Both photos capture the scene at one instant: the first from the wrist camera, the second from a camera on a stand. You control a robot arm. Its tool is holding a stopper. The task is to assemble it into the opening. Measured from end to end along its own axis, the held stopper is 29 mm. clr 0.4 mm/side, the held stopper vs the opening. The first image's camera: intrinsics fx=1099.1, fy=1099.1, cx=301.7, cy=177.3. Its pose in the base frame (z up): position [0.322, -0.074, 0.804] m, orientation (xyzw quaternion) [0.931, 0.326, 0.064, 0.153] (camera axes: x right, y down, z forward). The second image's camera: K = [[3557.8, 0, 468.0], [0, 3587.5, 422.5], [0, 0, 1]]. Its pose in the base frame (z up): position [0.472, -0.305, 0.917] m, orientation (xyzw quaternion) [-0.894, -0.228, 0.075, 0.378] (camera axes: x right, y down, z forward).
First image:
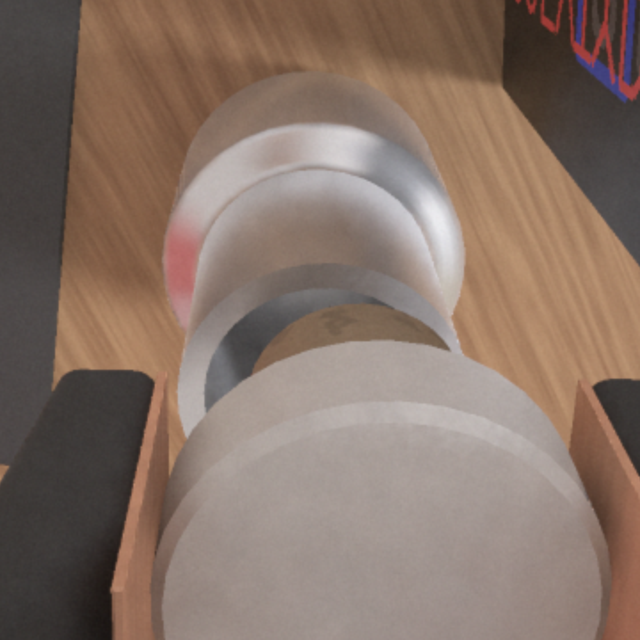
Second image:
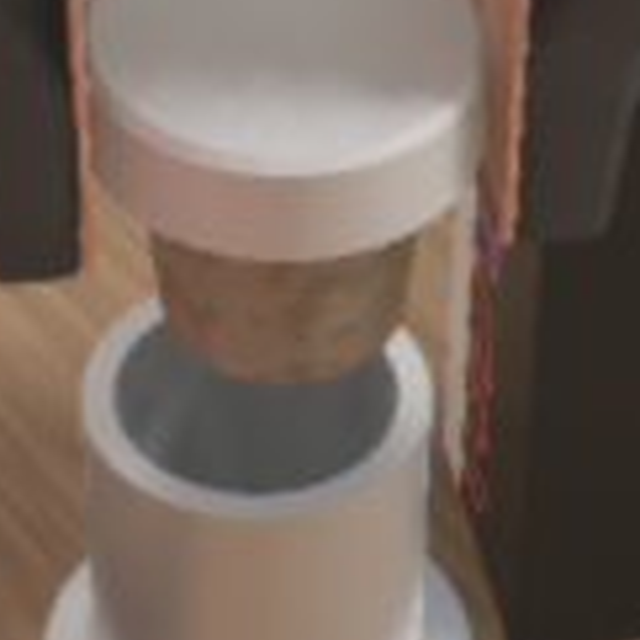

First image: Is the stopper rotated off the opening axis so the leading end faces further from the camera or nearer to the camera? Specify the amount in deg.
0 degrees
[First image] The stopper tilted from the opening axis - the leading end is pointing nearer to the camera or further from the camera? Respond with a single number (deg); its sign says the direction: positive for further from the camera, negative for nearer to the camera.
0
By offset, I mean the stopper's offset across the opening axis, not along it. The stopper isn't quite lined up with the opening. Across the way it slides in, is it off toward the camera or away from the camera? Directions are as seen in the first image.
toward
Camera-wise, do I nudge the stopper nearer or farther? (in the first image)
farther
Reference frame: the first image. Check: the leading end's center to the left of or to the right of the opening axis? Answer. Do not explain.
Right
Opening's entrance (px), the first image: (323, 396)
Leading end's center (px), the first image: (356, 402)
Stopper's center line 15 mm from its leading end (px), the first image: (367, 497)
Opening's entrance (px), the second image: (256, 391)
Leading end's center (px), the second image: (283, 296)
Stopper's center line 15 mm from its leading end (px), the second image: (283, 160)
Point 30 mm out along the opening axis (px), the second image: (255, 118)
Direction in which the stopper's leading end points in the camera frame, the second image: [-0.04, 0.71, 0.70]
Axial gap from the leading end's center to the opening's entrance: 7.2 mm
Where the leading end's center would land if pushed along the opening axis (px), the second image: (282, 359)
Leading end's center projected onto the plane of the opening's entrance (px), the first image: (351, 365)
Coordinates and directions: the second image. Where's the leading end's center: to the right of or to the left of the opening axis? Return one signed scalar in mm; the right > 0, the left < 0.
2.3
